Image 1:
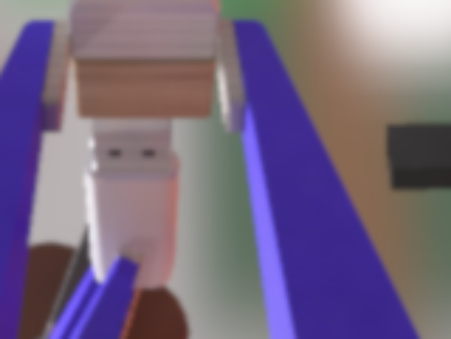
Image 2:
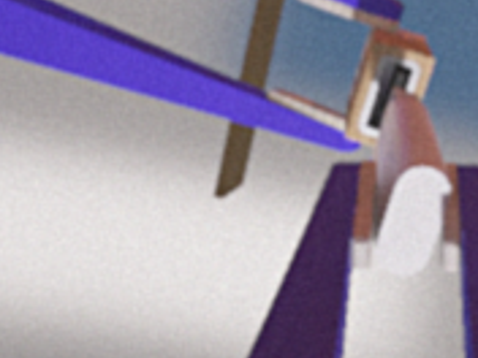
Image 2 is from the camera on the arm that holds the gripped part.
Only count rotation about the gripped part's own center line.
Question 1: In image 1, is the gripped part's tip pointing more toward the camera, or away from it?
toward

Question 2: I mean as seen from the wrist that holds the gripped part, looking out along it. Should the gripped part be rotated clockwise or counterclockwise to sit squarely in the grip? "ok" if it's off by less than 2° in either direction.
counterclockwise
